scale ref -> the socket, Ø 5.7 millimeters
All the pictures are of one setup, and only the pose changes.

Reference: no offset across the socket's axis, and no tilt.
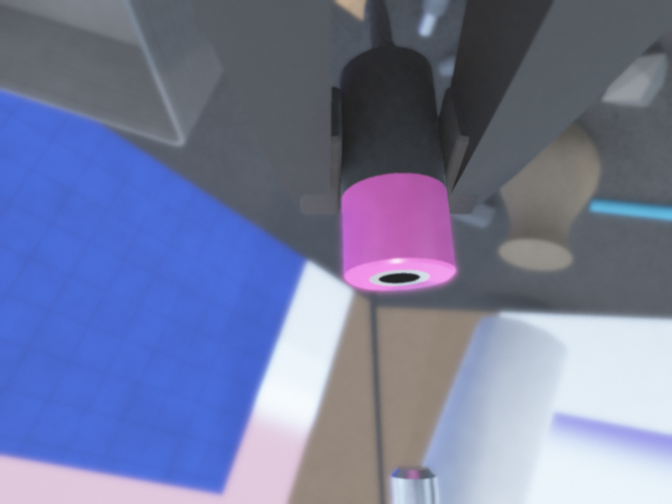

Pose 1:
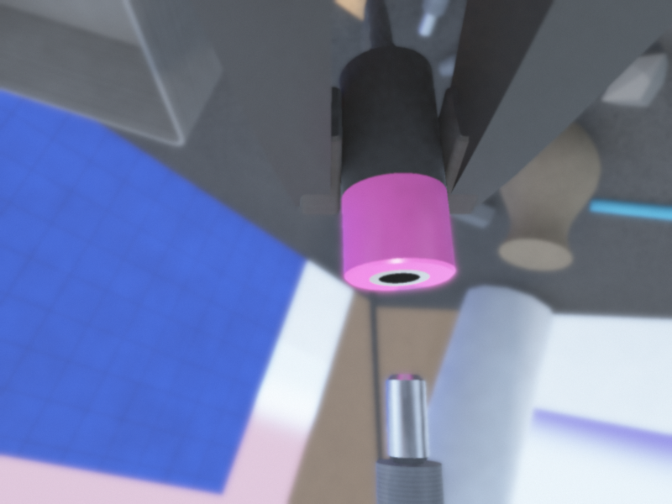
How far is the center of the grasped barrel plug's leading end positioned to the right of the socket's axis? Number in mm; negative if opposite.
0
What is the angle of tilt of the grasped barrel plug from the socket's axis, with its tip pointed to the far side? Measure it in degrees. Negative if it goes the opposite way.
0
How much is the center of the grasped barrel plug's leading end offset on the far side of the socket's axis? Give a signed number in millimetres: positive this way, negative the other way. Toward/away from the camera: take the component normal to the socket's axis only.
5
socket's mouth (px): [399, 278]

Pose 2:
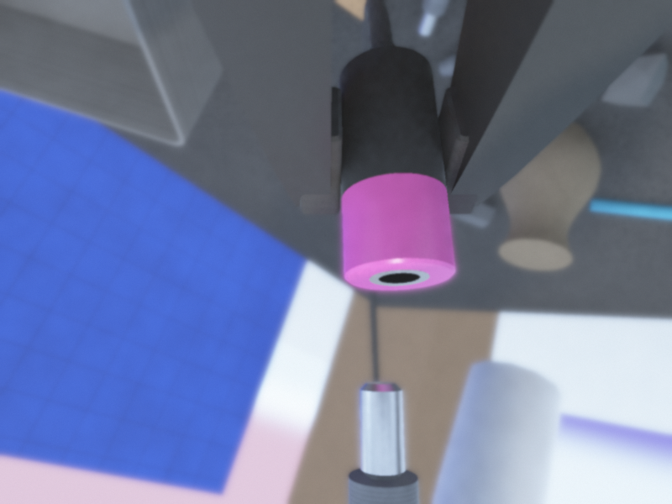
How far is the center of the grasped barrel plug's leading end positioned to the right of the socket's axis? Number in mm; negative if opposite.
-3
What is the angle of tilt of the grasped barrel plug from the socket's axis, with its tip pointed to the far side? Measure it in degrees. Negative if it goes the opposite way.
-8
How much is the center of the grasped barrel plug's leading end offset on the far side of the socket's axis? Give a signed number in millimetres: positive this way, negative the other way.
0
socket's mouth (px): [399, 278]

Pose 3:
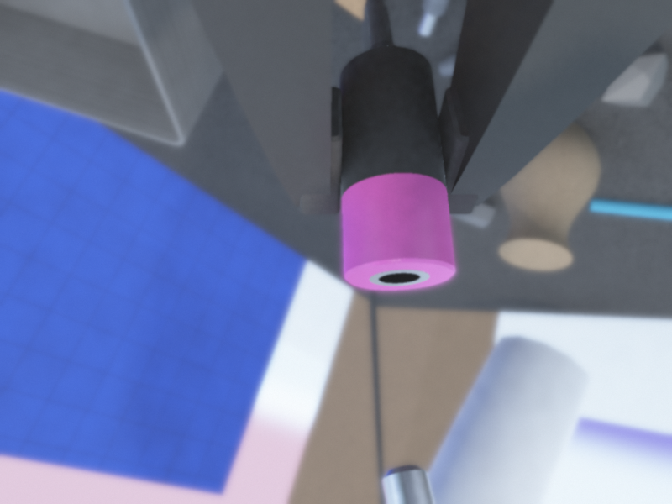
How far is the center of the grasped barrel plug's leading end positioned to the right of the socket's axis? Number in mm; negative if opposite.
-1
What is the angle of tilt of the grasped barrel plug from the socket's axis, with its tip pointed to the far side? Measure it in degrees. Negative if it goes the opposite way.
19
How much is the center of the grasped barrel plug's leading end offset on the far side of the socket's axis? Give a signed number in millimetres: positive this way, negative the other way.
0
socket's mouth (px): [399, 278]

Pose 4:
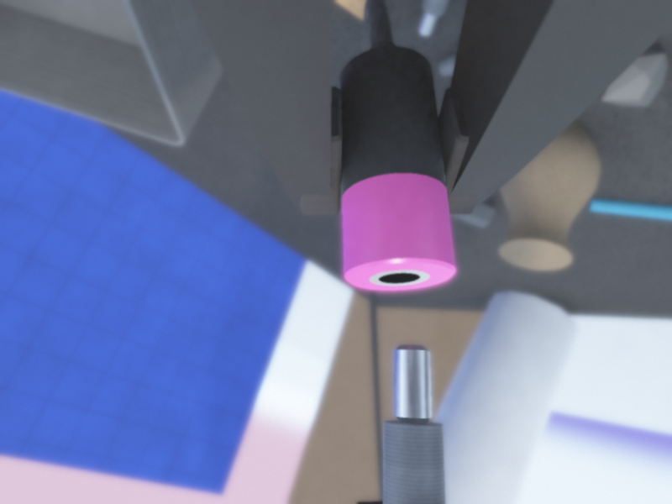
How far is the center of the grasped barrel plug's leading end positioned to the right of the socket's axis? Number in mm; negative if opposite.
1
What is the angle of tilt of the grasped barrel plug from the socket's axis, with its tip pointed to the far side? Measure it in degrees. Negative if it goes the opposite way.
-2
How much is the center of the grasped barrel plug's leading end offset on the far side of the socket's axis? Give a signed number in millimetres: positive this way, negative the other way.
11
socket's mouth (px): [399, 278]

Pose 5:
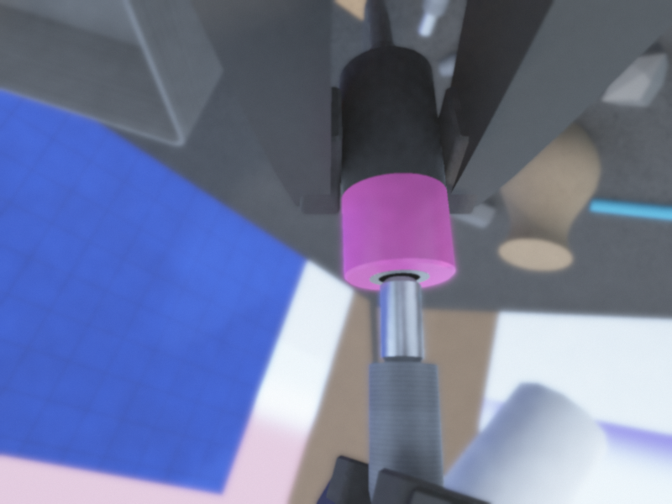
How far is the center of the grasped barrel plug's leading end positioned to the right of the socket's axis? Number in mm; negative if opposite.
0
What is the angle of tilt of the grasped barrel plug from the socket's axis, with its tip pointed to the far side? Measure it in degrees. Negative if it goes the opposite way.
1
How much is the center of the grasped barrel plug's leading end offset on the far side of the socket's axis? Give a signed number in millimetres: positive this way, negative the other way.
-1
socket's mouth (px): [399, 278]

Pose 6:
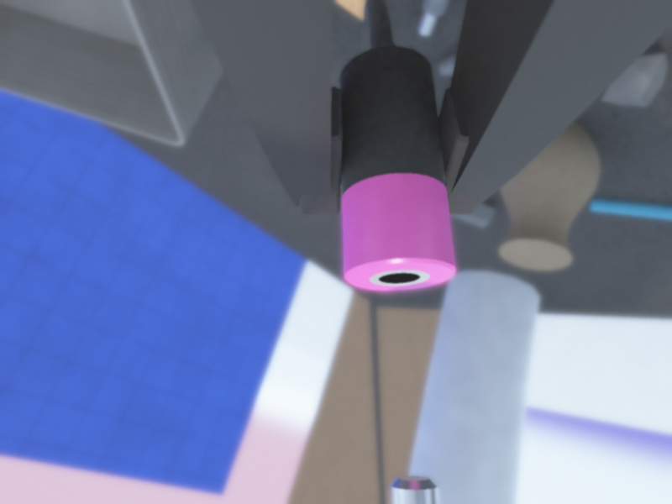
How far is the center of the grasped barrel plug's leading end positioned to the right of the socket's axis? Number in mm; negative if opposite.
0
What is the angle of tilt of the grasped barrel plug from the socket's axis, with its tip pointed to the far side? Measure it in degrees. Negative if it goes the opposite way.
0
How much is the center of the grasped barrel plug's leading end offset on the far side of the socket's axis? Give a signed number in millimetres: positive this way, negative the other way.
0
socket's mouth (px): [399, 278]
